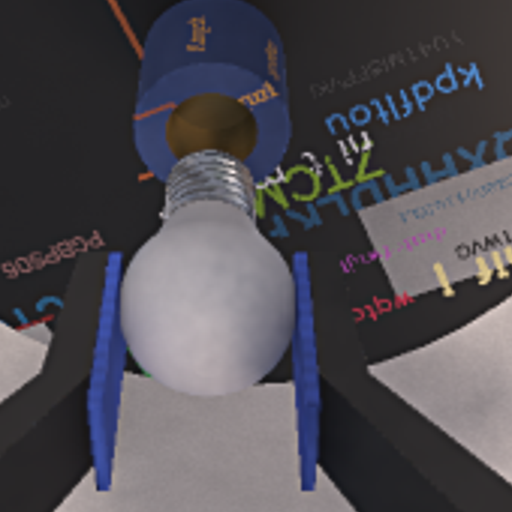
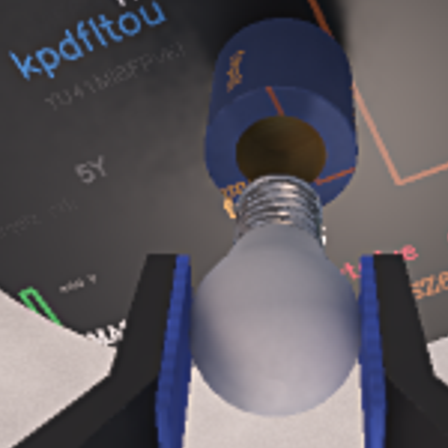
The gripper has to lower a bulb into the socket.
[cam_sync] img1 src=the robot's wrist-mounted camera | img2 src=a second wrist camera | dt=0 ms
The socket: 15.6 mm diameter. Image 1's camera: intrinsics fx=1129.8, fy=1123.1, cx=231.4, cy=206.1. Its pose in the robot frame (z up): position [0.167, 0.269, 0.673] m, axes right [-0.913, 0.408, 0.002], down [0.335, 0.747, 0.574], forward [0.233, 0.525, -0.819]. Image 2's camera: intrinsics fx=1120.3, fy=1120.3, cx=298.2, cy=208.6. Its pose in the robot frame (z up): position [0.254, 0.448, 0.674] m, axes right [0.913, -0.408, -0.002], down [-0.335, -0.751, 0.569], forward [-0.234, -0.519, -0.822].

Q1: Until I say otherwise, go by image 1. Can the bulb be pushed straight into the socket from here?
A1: Yes. It's lined up and straight, so slide it straight in.
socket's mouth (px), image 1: [211, 133]
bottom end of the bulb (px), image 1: [210, 185]
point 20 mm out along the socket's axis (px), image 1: [210, 201]
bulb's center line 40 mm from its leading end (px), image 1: [207, 361]
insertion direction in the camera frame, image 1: [0.00, -0.57, 0.82]
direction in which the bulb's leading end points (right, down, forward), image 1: [-0.01, -0.58, 0.82]
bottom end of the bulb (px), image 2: [279, 208]
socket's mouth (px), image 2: [280, 155]
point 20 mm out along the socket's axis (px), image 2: [278, 223]
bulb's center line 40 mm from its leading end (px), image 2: [273, 382]
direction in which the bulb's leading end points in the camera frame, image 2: [0.01, -0.56, 0.83]
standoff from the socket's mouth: 15.8 mm
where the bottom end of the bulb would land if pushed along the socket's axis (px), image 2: [281, 155]
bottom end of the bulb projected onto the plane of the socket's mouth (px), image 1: [211, 132]
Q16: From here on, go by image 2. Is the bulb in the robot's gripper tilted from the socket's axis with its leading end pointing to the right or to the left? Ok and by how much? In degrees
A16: right, 0.2 degrees
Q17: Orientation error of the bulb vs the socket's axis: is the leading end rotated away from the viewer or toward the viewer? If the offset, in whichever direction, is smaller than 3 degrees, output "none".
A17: none
